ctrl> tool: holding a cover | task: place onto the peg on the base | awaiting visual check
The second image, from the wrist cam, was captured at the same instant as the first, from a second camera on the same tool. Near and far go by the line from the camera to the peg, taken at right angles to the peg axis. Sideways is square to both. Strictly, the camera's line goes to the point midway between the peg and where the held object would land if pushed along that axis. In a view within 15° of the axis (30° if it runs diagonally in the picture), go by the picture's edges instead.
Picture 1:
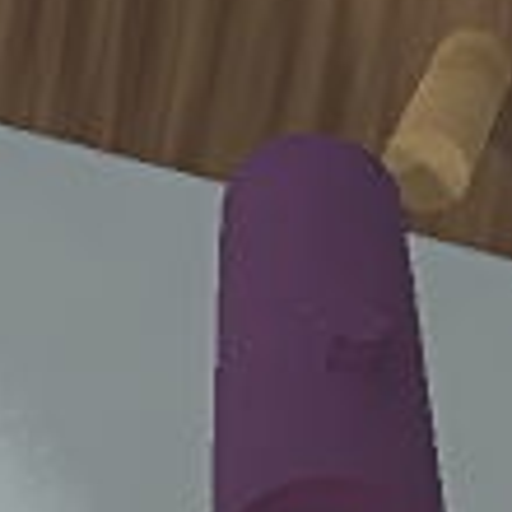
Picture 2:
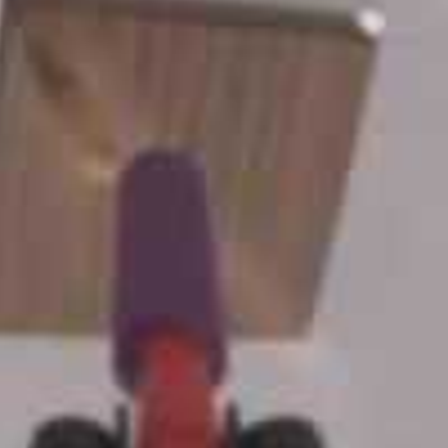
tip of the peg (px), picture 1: (424, 171)
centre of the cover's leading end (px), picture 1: (312, 216)
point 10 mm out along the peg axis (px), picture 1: (396, 232)
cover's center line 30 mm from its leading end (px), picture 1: (324, 461)
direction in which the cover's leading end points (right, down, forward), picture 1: [0.00, -0.27, 0.96]
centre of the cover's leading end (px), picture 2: (161, 188)
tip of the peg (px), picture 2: (103, 161)
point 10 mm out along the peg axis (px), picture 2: (120, 193)
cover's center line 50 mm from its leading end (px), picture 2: (172, 413)
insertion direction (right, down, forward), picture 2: [-0.24, -0.27, 0.93]
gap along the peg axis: 9.3 mm
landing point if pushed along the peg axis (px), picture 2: (143, 159)
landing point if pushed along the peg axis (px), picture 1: (342, 160)
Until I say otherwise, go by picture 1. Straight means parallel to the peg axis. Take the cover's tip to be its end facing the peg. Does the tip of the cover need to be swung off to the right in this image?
Yes.
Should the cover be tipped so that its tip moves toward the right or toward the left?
Its tip should move toward the right.
